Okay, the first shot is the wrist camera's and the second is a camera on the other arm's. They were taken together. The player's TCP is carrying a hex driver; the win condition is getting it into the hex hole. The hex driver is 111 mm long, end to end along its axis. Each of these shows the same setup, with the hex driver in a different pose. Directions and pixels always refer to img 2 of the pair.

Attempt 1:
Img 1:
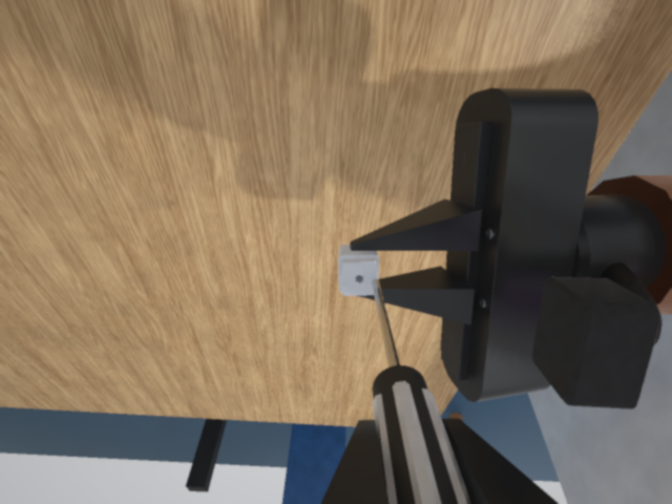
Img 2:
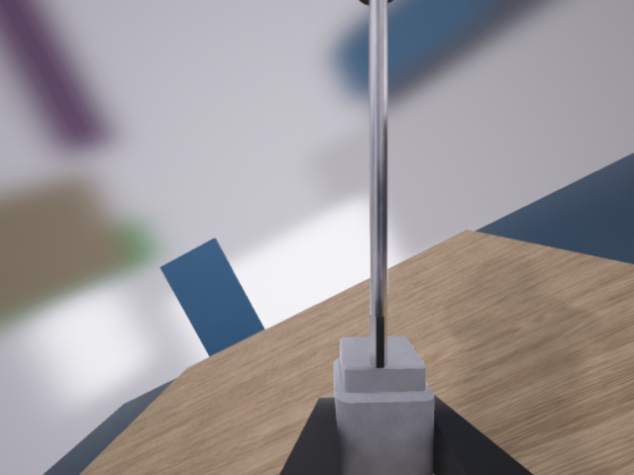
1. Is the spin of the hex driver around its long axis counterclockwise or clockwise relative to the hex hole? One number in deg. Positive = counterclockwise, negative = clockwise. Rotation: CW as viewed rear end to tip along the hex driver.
0
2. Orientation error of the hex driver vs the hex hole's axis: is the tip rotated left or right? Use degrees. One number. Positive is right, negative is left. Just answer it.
0

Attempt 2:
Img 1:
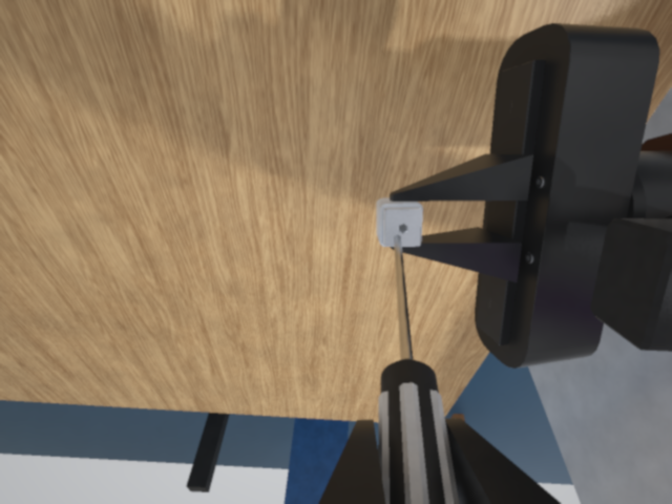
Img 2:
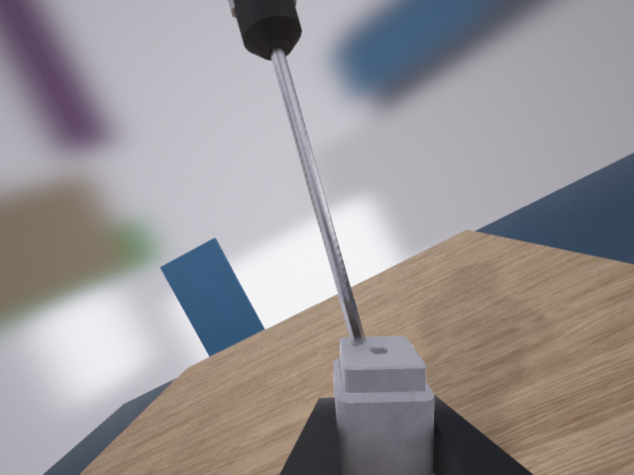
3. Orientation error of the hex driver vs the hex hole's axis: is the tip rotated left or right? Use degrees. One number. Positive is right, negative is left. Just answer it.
+16

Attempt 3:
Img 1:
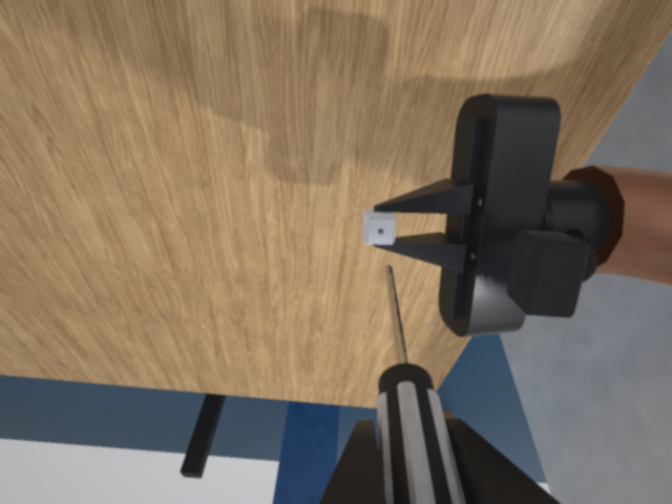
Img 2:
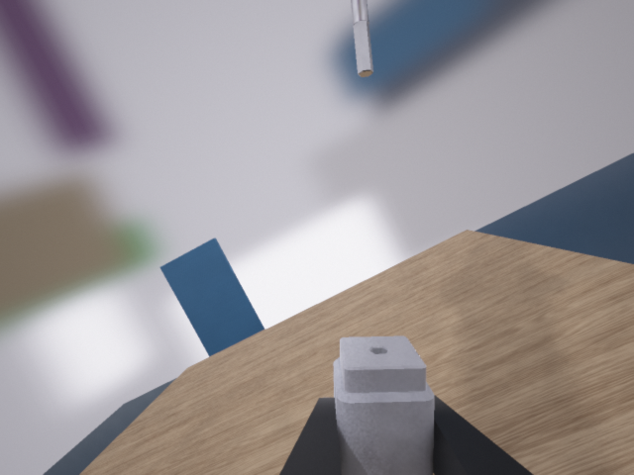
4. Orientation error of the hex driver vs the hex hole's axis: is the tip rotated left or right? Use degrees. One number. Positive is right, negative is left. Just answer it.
+5

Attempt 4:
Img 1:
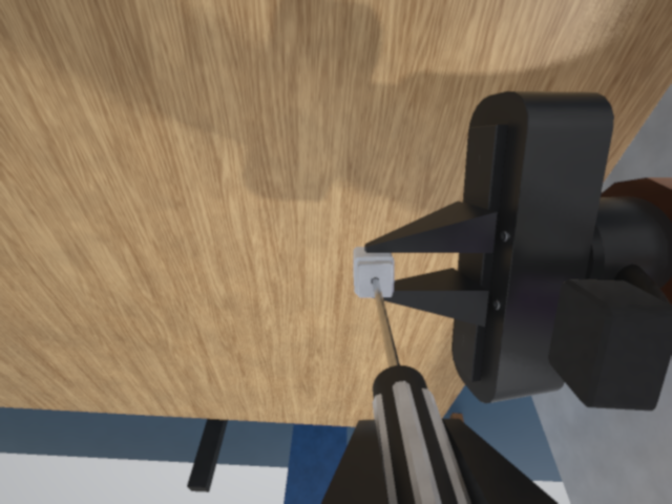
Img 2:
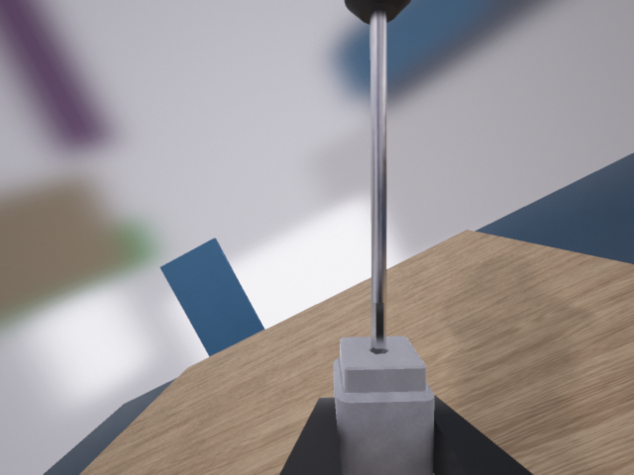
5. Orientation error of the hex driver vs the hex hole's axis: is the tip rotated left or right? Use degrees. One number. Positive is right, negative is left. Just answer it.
0

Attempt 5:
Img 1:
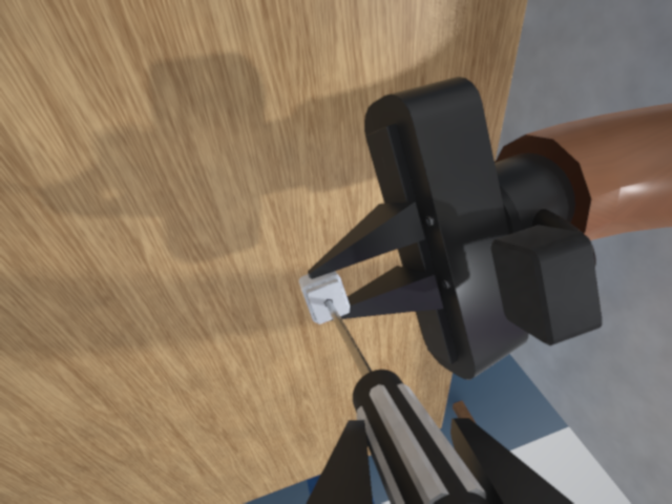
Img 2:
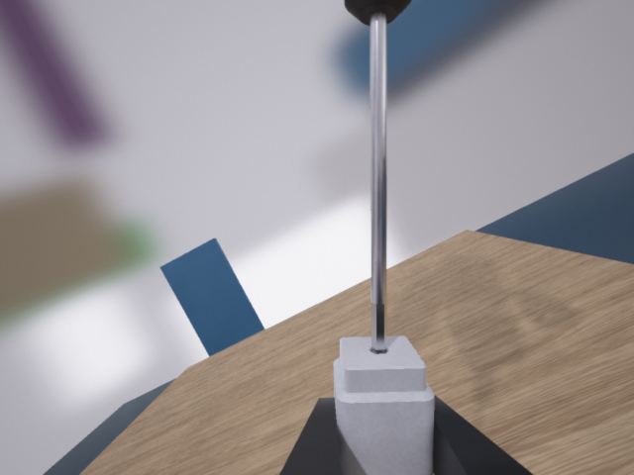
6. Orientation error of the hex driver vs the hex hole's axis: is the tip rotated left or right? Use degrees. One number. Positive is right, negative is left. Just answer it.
0

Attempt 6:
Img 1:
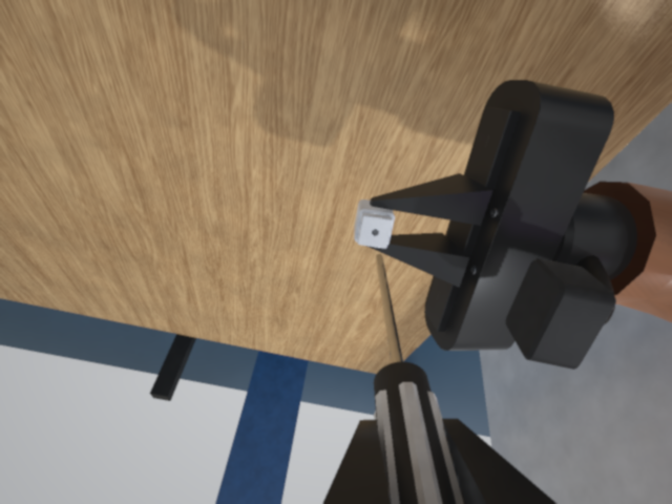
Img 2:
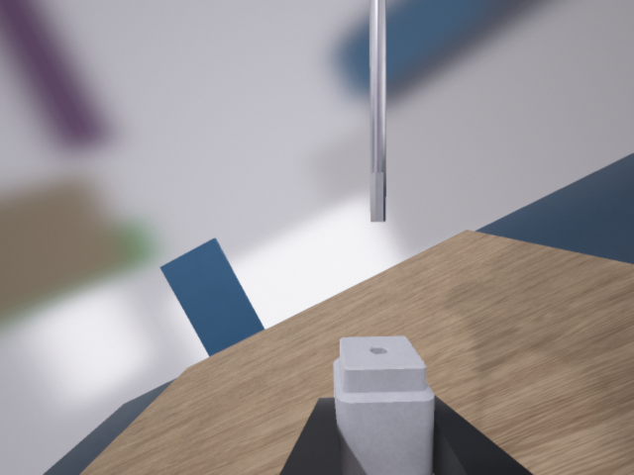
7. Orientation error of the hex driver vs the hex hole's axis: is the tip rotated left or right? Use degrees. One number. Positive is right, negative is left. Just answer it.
0
